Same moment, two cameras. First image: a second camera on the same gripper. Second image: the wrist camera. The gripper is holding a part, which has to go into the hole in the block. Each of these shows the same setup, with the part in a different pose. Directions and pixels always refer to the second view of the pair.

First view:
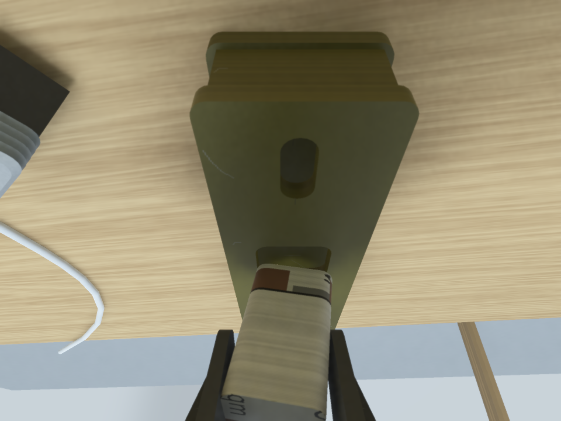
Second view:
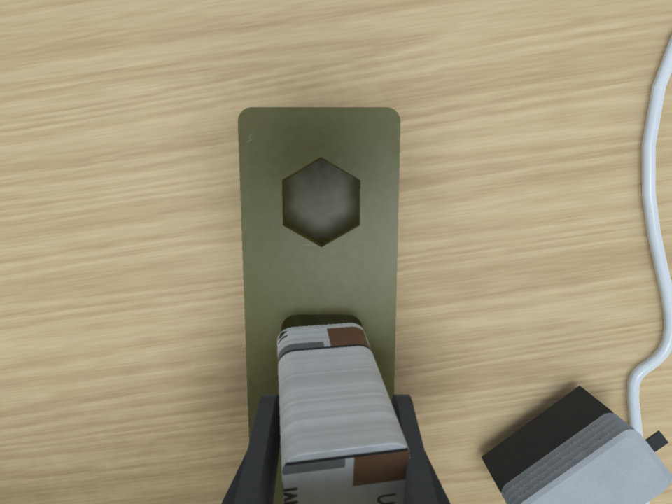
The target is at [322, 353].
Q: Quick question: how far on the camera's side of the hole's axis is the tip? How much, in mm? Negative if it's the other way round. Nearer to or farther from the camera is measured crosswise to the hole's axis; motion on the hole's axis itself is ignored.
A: 2.1

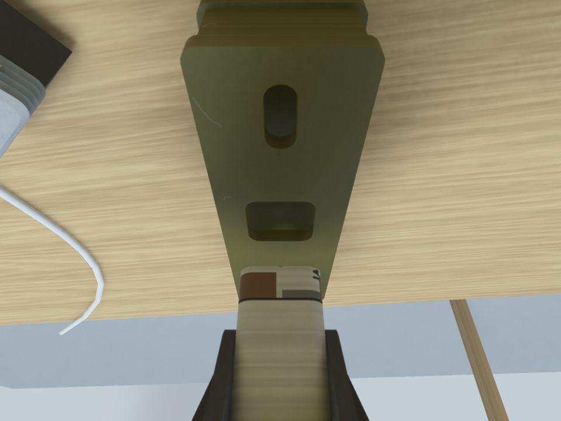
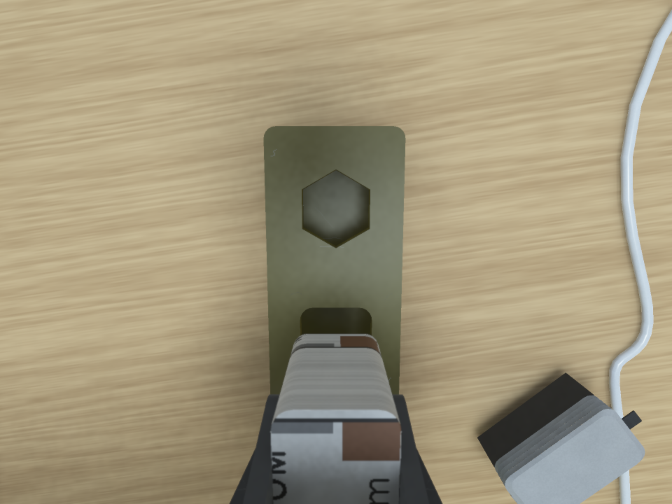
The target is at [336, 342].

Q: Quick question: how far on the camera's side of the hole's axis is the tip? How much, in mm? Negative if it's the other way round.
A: 0.0

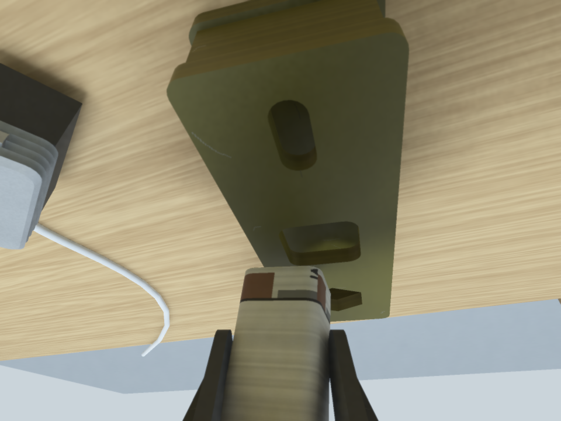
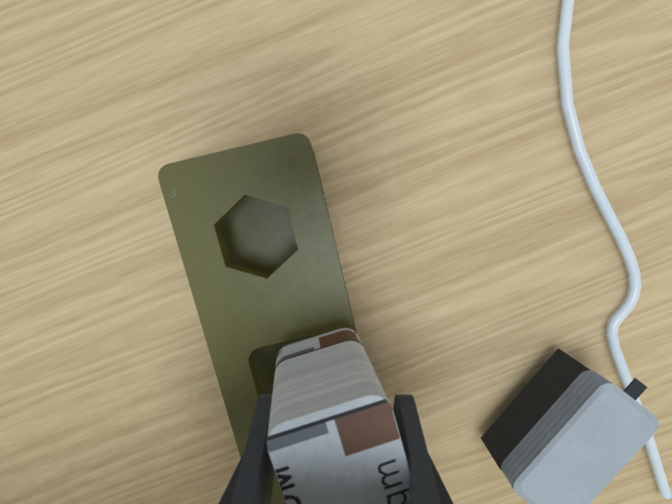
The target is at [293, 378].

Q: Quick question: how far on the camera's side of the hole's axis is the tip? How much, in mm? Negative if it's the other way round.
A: 8.9

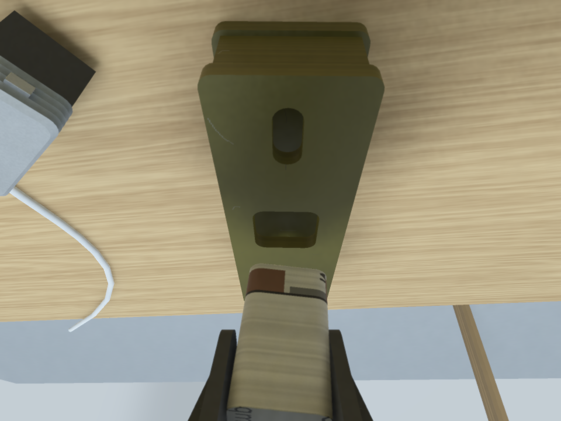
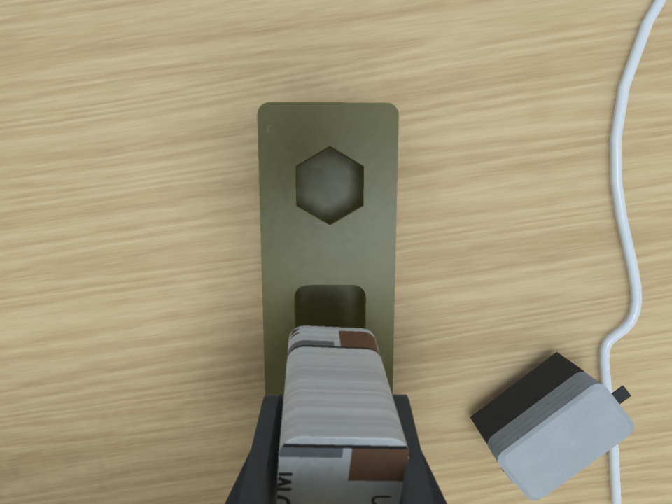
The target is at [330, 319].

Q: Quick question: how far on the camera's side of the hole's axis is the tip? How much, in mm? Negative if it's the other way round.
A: -5.6

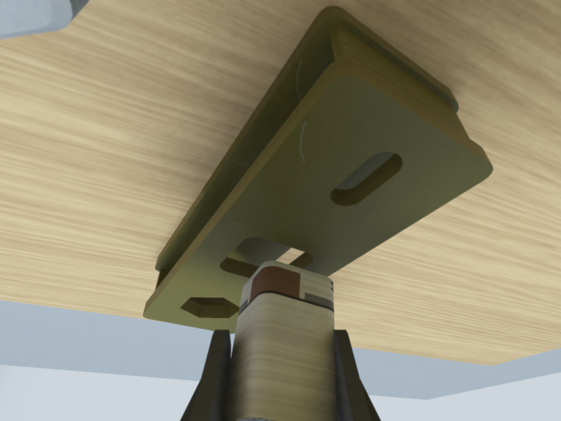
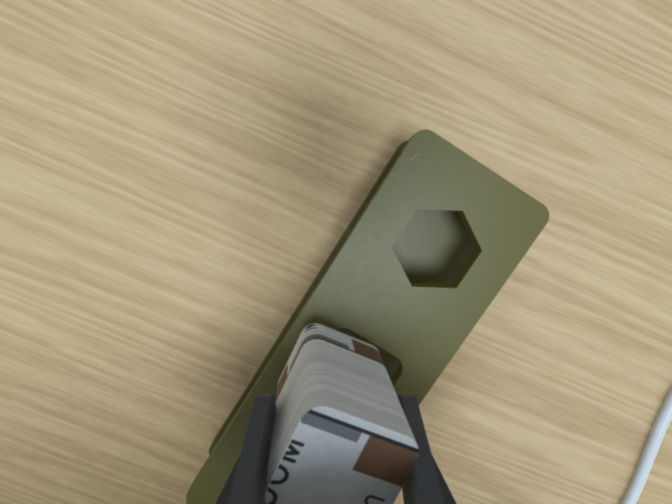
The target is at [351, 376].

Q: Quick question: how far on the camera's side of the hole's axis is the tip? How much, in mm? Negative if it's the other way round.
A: 5.9

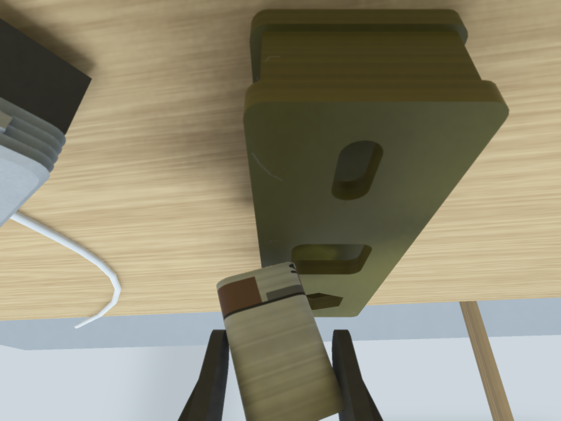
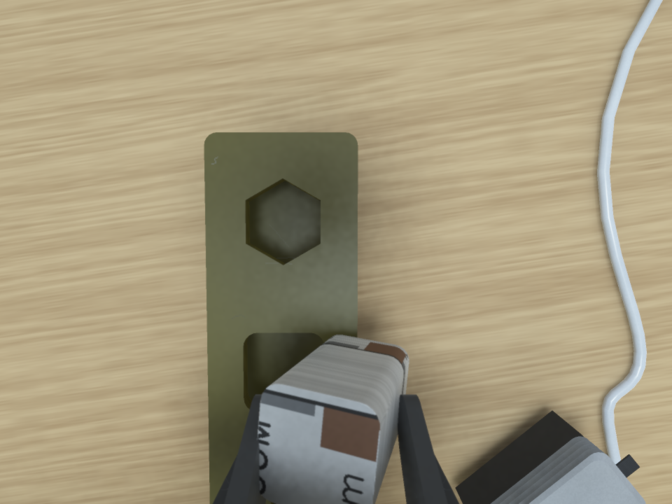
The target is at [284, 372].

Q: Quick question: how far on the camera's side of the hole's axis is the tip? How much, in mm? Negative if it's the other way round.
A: 3.3
